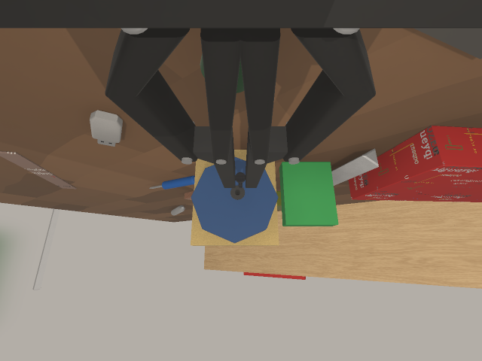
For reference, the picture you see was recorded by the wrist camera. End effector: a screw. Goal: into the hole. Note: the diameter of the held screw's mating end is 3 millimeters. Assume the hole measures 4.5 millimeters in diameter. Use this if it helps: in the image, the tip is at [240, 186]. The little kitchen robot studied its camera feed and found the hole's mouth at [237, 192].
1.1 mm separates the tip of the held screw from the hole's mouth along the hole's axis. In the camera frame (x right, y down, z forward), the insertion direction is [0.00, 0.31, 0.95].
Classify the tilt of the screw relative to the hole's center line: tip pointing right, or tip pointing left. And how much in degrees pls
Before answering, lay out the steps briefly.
Tip at [240, 186]
20 mm back along its center line: [240, 178]
If it were straight, that would be at [240, 178]
The difference has a component of 0.1 px left
At about 1.48 px/mm, that's 0.1 / 1.48 = 0.1 mm
Its rear end leans asin(0.1 / 20) = 0° that way
=> 0°

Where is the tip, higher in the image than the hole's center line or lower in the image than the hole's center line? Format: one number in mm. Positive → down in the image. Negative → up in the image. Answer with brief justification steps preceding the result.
Tip at [240, 186], hole at [237, 192]
Gap along the axis ≈ 1.1 mm
Pushed straight in, it lands at [240, 186]
Its miss has a component of 5.8 px up in the image
Scale that way ≈ 1.28 px/mm
Offset = 5.8 / 1.28 = 4.5 mm
=> -4.5
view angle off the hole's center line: 14°
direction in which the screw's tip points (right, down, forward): [0.00, 0.31, 0.95]
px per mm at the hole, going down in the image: 1.3
